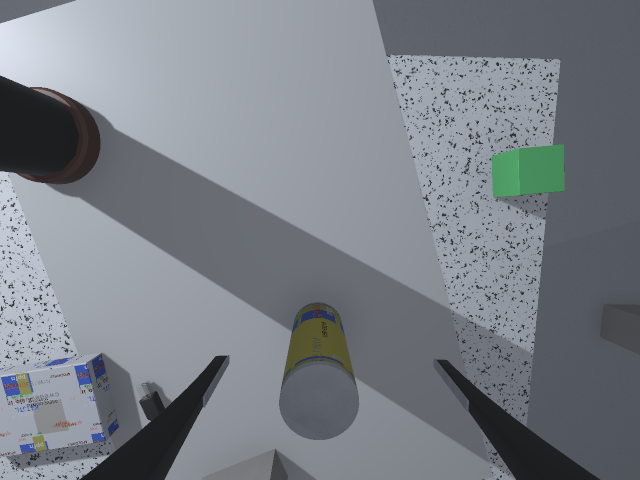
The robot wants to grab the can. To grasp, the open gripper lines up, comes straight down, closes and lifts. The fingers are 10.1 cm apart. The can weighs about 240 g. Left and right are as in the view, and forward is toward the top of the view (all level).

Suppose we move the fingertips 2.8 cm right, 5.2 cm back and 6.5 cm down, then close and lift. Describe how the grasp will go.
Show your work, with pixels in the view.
Open fingertips: [295, 384] and [434, 386]
Their height above the table: 11.5 cm
Way in: a finger hits the can at [293, 403].
Answer: A finger hits the can on the way in.
